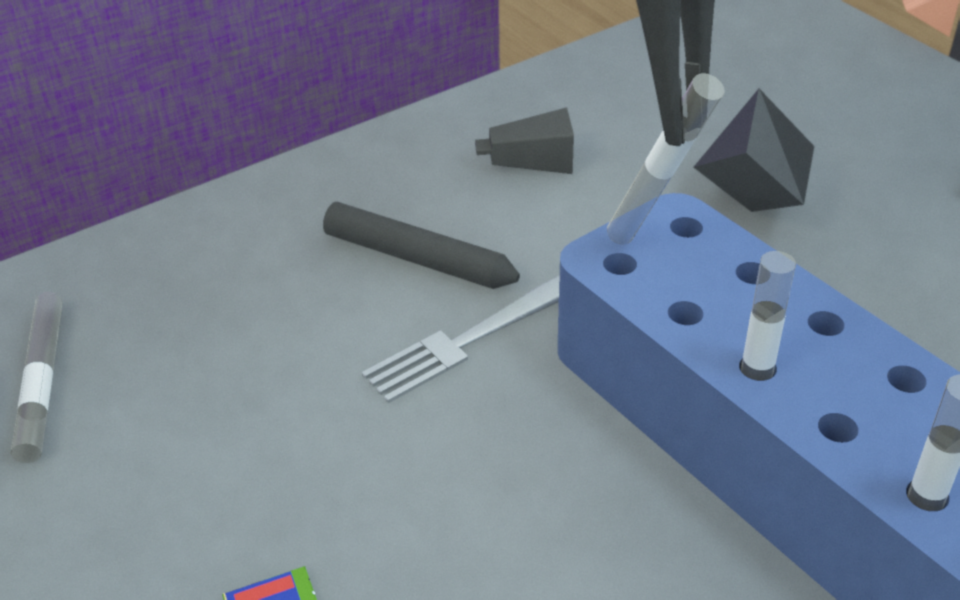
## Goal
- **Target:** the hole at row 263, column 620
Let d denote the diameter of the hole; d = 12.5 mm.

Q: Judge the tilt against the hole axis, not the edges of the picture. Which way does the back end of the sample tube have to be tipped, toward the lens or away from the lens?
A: Away from the lens
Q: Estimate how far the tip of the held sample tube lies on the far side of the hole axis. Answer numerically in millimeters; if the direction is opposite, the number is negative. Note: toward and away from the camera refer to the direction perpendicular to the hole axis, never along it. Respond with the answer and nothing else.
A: 12
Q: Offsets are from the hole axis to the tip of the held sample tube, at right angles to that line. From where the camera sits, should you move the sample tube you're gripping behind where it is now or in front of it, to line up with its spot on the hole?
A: In front
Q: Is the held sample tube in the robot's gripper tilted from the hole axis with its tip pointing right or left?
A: Left
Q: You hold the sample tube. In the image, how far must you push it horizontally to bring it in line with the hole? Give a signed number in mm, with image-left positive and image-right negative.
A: -1 mm
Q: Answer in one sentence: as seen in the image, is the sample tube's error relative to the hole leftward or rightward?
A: Its error is leftward.
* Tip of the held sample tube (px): (619, 233)
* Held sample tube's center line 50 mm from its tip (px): (668, 152)
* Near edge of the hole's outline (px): (619, 275)
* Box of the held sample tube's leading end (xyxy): [607, 223, 631, 244]
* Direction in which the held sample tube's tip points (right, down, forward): [-0.23, 0.50, 0.83]
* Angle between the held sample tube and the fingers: 35 degrees
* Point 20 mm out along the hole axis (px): (623, 221)
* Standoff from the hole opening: 5 mm
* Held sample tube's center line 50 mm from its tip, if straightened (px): (627, 120)
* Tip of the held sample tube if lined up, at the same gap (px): (620, 254)
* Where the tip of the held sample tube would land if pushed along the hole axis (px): (618, 243)
